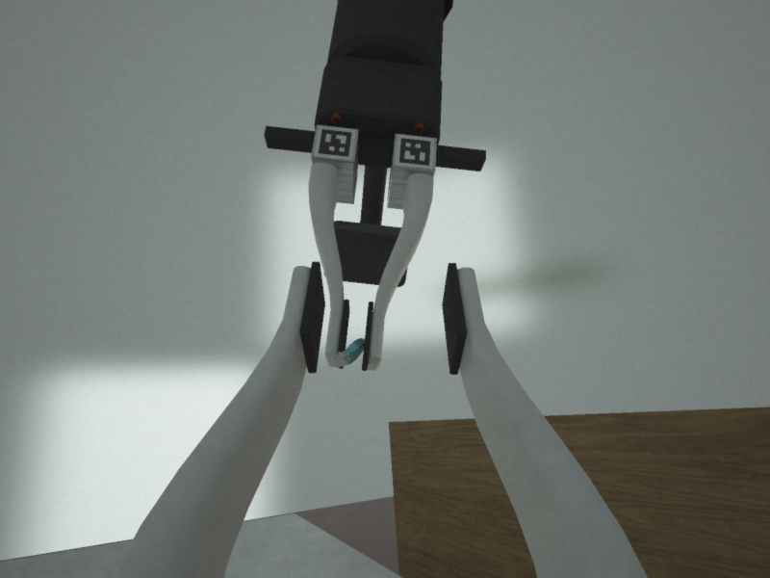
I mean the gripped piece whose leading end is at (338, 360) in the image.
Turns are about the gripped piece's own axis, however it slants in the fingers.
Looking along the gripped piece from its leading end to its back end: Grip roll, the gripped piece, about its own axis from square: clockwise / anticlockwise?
clockwise
